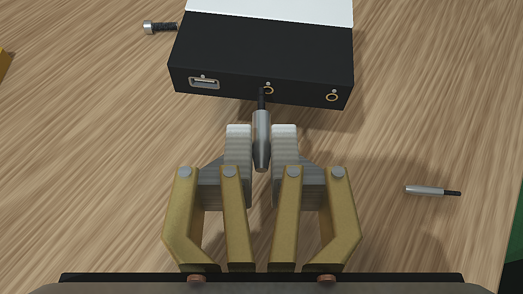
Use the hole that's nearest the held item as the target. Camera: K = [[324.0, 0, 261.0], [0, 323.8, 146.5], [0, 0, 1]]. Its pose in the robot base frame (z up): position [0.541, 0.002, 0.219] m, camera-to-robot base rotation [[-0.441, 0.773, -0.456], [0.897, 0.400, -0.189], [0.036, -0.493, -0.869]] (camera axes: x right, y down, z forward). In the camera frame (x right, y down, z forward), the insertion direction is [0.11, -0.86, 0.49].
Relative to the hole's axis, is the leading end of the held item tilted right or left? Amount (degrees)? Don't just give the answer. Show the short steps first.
Leading end at [261, 88]
30 mm back along its center line: [261, 147]
If it were straight, that would be at [253, 145]
The difference has a component of 8.6 px right
At about 2.44 px/mm, that's 8.6 / 2.44 = 3.5 mm
Its tail end leans asin(3.5 / 30) = 7° that way, so its leading end points left
Answer: Left, 7°

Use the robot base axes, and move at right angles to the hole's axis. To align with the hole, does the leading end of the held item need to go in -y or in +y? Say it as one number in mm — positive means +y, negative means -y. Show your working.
Move right ≈ 3.1 mm, along [-0.34, 0.94, -0.04]
Move away from the camera ≈ 5.3 mm, along [0.01, -0.04, -1.00]
y: 3.1 × 0.94 + 5.3 × -0.04 = 2.7 mm
Answer: 2.7

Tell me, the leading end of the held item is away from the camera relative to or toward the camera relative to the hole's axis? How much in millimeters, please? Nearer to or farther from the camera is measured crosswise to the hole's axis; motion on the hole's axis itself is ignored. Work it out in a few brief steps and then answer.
Leading end at [261, 88], hole at [267, 90]
Gap along the axis ≈ 4.0 mm
Pushed straight in, it lands at [262, 81]
Its miss has a component of 7.5 px toward the camera
Scale that way ≈ 1.41 px/mm
Offset = 7.5 / 1.41 = 5.3 mm
Answer: Toward, 5.3 mm

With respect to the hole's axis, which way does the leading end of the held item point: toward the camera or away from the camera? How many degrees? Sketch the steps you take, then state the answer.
If it were straight, the held item would be seen about 50° from end-on
It's seen about 53° from end-on
Its tail end leans 53 - 50 = 3° away from the camera, so its leading end points toward the camera
Answer: Toward, 3°

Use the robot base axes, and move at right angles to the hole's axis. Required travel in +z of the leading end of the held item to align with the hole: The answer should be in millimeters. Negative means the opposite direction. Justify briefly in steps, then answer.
Move right ≈ 3.1 mm, along [-0.34, 0.94, -0.04]
Move away from the camera ≈ 5.3 mm, along [0.01, -0.04, -1.00]
z: 3.1 × -0.04 + 5.3 × -1.0 = -5.4 mm
Answer: -5.4

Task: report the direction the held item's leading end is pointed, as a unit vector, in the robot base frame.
[-0.89, -0.45, 0.05]

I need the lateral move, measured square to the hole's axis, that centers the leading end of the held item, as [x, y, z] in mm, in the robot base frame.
[-1.0, 2.7, -5.4]

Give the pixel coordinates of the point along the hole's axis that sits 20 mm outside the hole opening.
[263, 125]

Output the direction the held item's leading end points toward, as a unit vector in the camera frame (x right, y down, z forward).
[0.00, -0.89, 0.45]
